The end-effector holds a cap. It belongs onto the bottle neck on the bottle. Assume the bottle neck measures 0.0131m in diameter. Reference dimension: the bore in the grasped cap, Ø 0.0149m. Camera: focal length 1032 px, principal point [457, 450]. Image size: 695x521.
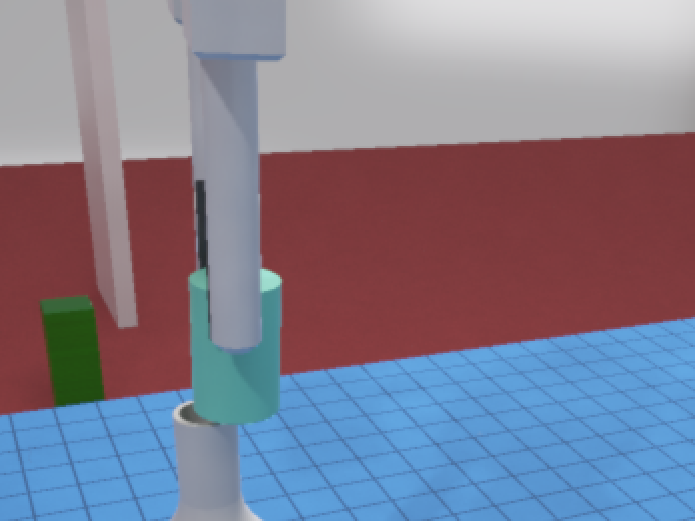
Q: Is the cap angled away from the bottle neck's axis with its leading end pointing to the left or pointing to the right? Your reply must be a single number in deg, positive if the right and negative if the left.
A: -2

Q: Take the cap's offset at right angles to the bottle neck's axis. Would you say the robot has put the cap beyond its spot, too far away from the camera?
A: No

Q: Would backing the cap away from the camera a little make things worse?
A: No

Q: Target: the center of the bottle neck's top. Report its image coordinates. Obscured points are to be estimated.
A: [205, 411]

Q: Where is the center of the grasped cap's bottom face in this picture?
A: [237, 406]

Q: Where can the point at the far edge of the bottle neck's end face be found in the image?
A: [204, 398]

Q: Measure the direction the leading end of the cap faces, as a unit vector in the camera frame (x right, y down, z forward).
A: [-0.09, 0.89, 0.45]

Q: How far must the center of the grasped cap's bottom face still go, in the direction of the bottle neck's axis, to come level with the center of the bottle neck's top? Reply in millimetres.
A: 2 mm

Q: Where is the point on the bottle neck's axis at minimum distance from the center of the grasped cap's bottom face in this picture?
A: [204, 402]

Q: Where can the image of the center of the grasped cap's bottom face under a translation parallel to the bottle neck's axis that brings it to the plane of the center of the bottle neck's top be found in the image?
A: [237, 415]

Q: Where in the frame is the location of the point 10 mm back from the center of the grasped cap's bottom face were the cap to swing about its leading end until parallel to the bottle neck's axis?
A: [234, 362]
